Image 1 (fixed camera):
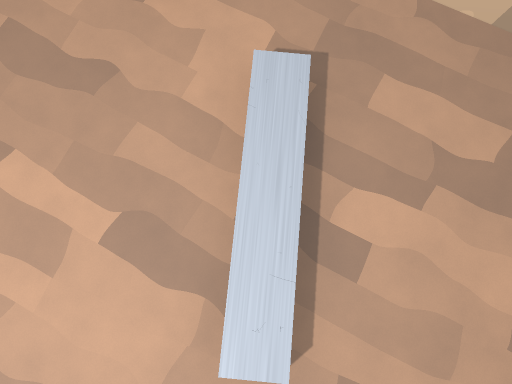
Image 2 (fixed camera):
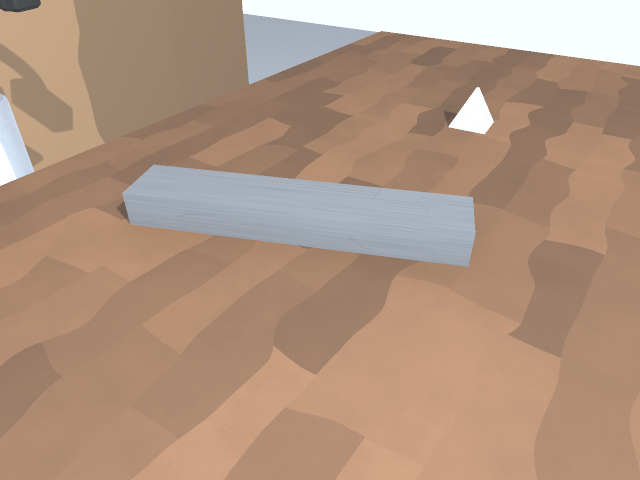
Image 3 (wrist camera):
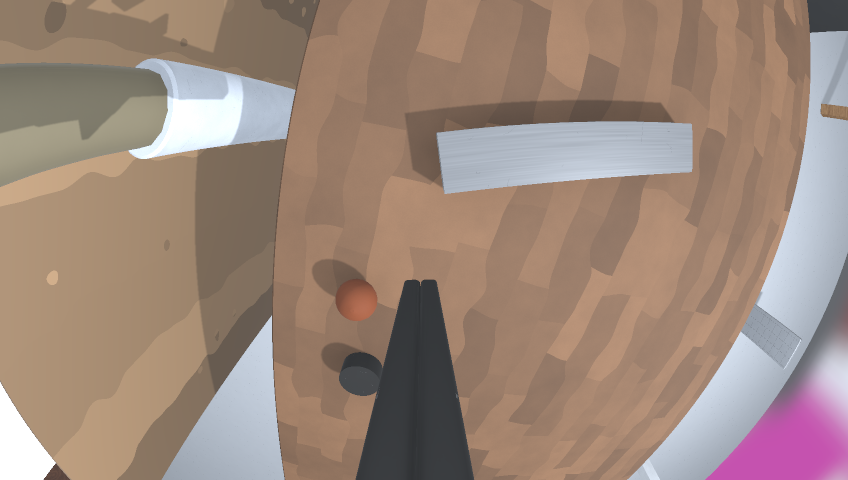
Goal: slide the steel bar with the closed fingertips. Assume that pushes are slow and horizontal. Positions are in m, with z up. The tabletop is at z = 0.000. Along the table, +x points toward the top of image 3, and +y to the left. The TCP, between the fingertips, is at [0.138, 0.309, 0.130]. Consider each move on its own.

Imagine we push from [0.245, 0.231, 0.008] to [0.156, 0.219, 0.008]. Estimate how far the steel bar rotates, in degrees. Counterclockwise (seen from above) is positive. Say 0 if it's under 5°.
29

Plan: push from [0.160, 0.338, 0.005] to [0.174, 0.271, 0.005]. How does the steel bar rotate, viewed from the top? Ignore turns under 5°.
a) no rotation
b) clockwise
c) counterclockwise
a
